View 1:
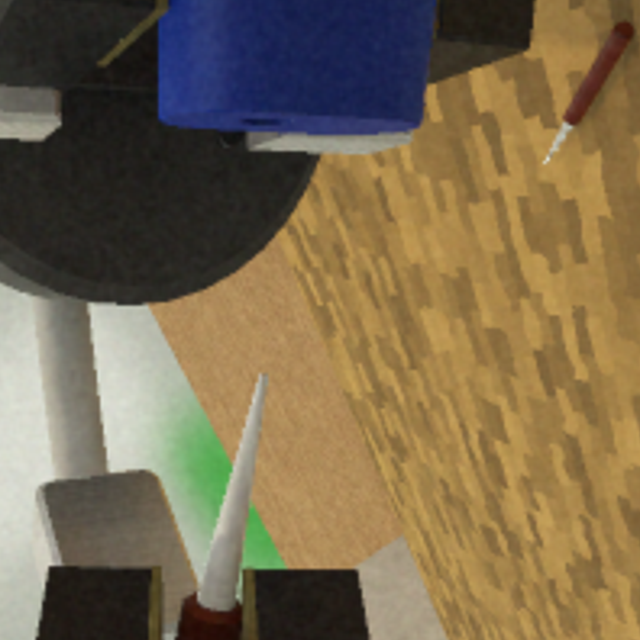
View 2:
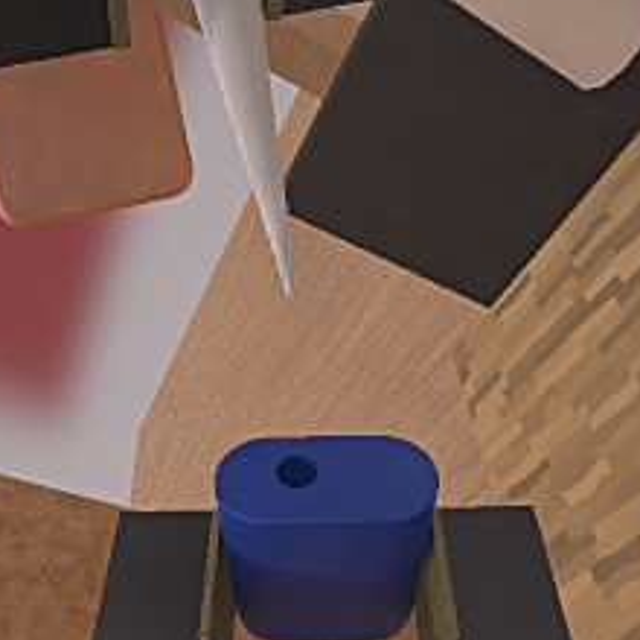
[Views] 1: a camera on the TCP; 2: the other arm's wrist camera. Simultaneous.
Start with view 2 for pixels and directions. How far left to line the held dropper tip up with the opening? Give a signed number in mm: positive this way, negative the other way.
0.1

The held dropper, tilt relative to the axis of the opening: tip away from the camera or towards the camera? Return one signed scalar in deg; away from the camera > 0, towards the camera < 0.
4

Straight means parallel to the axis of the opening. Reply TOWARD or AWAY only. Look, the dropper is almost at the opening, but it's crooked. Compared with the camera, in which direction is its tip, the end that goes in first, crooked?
AWAY

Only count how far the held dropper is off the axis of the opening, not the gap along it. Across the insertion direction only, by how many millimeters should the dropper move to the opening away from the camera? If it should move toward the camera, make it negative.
-2.3 mm

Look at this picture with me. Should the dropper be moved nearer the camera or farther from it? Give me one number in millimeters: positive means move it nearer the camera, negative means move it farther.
+2.3 mm

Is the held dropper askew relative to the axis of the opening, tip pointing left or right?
Right

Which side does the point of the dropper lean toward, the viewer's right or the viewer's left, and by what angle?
The viewer's right, 8°
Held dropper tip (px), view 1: [264, 373]
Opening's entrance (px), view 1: [266, 121]
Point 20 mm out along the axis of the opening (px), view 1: [257, 317]
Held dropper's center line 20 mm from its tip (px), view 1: [231, 529]
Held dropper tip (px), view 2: [292, 293]
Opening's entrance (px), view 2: [297, 471]
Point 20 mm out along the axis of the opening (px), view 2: [293, 353]
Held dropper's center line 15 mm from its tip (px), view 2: [262, 158]
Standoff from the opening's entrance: 26.2 mm
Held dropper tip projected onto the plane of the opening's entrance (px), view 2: [298, 458]
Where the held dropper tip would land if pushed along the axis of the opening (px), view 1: [277, 119]

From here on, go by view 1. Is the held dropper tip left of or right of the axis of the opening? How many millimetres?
1.1 mm right

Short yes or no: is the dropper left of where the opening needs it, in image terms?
No
